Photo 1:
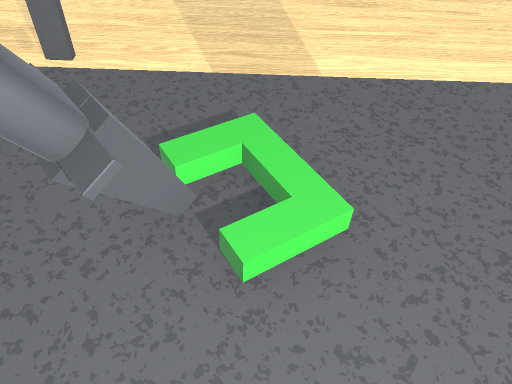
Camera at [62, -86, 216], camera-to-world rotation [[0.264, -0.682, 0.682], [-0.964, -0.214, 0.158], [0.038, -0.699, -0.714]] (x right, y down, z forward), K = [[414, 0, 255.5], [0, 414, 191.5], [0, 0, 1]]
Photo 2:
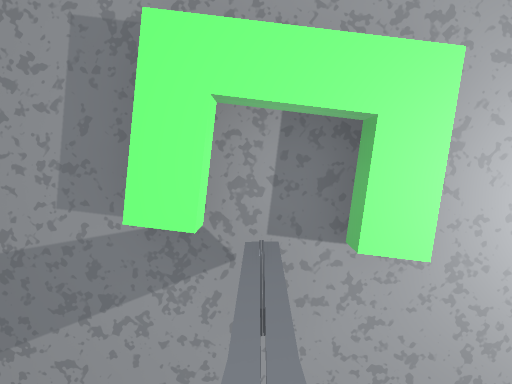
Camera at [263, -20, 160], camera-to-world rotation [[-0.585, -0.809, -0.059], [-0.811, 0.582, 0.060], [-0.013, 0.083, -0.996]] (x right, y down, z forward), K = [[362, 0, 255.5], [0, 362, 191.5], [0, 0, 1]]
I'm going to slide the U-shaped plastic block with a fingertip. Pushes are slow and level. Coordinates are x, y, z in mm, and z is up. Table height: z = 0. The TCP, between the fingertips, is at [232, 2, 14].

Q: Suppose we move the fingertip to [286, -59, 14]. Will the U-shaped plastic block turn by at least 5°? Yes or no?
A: No

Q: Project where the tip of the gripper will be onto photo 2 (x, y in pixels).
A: [306, 55]
